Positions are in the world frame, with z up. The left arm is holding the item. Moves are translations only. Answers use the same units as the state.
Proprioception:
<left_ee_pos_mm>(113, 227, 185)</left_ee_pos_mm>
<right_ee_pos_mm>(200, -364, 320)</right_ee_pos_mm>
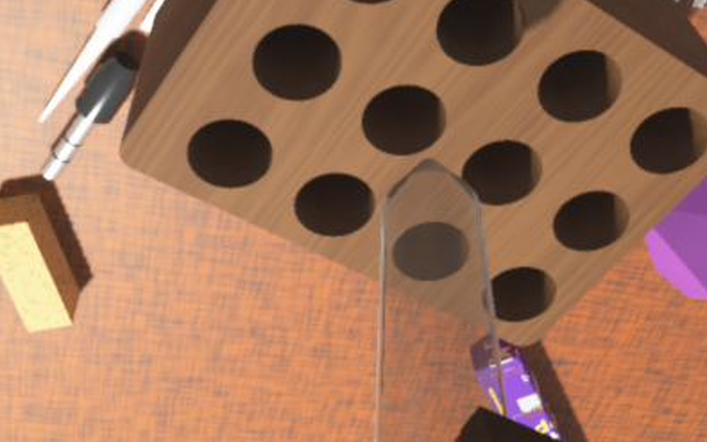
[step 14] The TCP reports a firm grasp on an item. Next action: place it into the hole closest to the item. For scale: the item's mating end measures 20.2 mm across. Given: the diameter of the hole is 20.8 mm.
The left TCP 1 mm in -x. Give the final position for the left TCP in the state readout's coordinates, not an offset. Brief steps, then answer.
Now at (113, 227, 185)
Move by (-1, 0, 0)
x: 113 - 1 = 112
y: 227 + 0 = 227
z: 185 + 0 = 185
So: (112, 227, 185)
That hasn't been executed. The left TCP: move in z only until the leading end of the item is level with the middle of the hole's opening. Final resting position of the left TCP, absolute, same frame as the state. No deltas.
(113, 227, 162)
